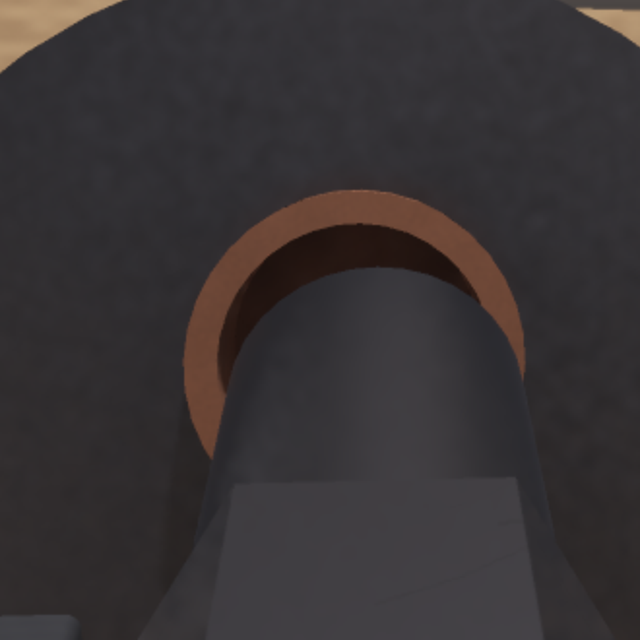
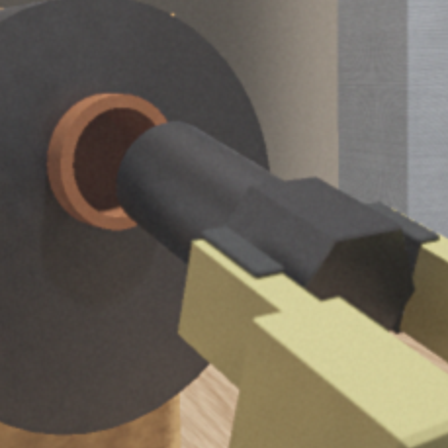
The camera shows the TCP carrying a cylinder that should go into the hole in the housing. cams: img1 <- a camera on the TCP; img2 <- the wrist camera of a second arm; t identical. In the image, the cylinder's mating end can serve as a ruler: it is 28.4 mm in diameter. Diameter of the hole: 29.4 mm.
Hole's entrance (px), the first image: (356, 361)
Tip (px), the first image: (376, 406)
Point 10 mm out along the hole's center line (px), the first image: (355, 374)
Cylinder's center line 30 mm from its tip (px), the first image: (375, 585)
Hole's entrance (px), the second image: (121, 162)
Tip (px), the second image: (164, 174)
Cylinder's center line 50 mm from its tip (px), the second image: (292, 263)
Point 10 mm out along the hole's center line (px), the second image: (141, 164)
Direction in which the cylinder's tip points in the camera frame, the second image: [-0.55, -0.34, 0.76]
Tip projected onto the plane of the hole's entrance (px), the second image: (128, 169)
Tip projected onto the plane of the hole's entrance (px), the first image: (375, 380)
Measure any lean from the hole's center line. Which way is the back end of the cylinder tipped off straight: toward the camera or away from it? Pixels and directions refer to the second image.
The back end is tipped away from the camera.
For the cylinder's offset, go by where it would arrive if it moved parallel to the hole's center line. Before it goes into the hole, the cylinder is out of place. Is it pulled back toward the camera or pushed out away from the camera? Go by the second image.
Pushed out
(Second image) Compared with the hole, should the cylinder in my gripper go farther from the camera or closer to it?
It should go closer to the camera.
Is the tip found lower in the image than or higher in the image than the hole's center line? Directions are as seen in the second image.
Lower
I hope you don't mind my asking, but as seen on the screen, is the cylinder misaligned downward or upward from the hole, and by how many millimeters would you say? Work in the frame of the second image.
Downward, 1.6 mm
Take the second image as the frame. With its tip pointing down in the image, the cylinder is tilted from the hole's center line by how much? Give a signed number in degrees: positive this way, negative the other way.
-17
